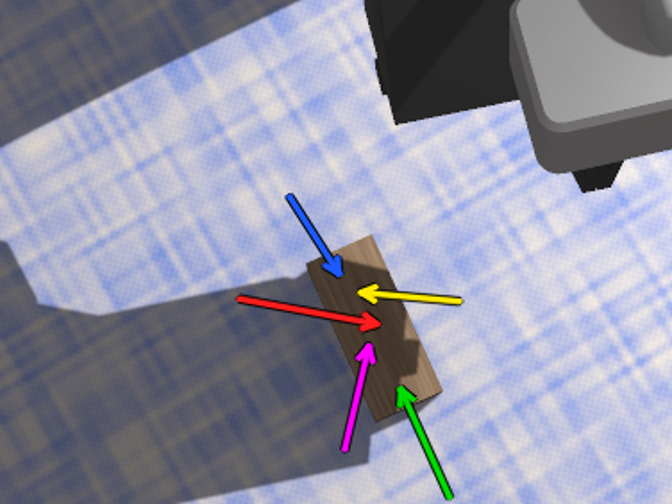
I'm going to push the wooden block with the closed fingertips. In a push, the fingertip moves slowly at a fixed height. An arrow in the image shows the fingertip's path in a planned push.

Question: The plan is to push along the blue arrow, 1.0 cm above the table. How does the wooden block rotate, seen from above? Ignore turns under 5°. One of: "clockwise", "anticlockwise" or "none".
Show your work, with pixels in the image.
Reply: The push goes from (289, 196) to (339, 273).
In the image, it goes mostly down.
The center of mass is at (373, 329).
The push's line passes through the center of mass.
Pushing down, through the center of mass, slides it with almost no turn.
Answer: none
